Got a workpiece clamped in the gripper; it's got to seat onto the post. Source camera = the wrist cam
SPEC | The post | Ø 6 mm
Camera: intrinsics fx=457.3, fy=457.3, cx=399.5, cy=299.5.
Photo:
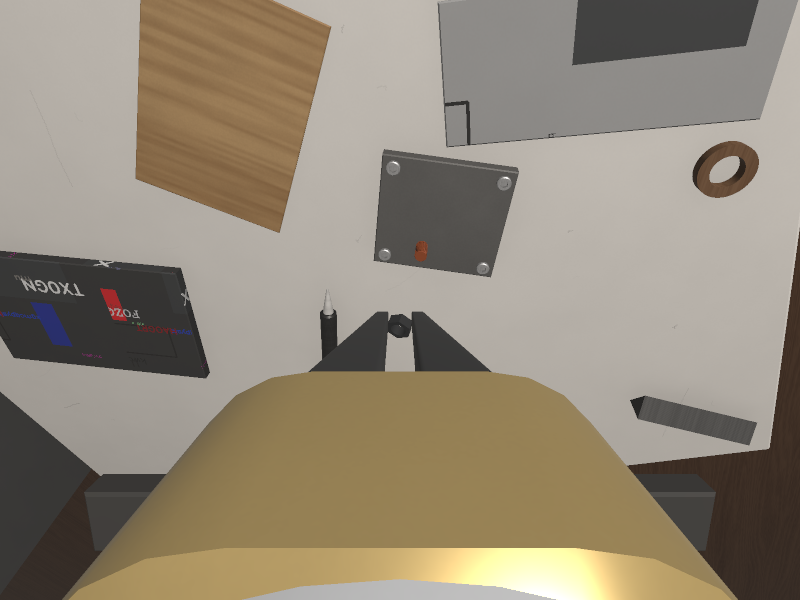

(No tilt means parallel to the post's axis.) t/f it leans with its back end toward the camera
false
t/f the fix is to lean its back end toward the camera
true
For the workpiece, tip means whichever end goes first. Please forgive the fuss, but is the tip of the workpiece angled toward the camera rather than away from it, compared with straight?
Yes
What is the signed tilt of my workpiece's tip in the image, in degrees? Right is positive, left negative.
10°
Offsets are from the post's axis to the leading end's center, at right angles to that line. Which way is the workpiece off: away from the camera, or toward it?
away
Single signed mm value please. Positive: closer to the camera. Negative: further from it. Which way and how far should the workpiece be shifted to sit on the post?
13.9
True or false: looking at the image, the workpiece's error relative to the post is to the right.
False
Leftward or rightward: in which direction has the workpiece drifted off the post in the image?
Leftward
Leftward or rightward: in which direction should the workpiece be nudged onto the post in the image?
Rightward
